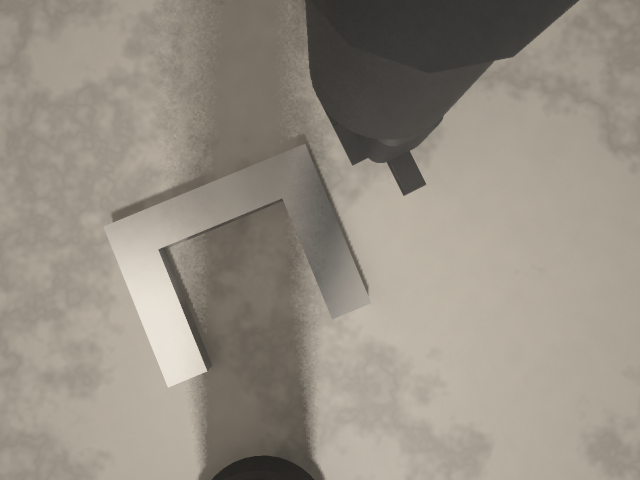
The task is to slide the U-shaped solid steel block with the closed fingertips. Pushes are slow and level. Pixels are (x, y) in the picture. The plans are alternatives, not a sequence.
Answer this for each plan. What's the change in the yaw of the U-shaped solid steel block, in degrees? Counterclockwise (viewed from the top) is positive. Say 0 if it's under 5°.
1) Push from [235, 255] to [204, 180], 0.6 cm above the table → 0
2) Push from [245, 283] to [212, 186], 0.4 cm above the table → 0
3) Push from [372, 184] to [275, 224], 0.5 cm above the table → 0
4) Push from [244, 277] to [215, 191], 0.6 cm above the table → 0
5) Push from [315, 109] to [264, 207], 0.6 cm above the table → -15
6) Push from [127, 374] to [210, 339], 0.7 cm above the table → 16
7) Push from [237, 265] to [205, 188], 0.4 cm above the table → 0
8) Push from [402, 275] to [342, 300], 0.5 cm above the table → -9
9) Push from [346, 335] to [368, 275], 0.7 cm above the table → 13
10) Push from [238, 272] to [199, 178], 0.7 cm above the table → 0
